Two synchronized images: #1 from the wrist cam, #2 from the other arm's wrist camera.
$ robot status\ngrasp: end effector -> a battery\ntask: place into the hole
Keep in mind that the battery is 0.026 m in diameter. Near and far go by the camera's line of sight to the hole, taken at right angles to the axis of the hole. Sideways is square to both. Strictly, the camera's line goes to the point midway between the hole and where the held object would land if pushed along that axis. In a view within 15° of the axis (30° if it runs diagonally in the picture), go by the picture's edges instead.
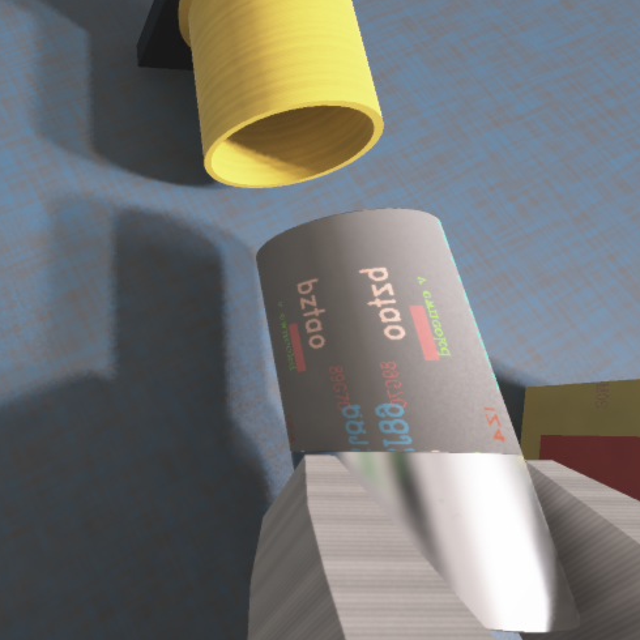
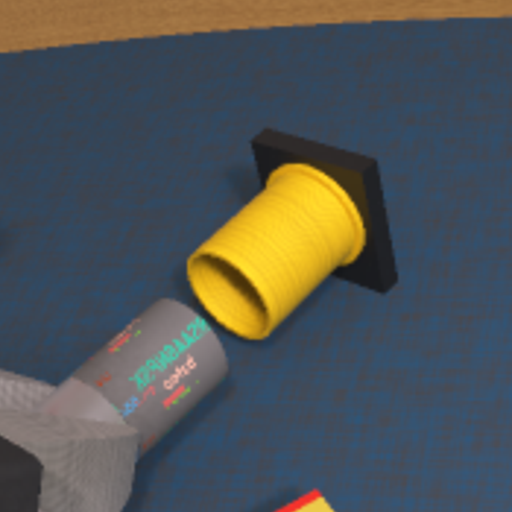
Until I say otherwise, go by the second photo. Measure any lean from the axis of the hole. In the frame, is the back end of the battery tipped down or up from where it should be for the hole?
up
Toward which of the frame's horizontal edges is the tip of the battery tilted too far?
Toward the bottom edge
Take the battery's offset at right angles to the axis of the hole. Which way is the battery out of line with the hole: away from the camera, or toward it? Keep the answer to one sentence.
It is out of line toward the camera.
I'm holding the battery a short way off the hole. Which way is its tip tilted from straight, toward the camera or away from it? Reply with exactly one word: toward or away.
away
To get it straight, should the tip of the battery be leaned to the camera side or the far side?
Lean it 2° to the camera side.
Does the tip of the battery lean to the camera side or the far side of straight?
It leans to the far side, by 2°.
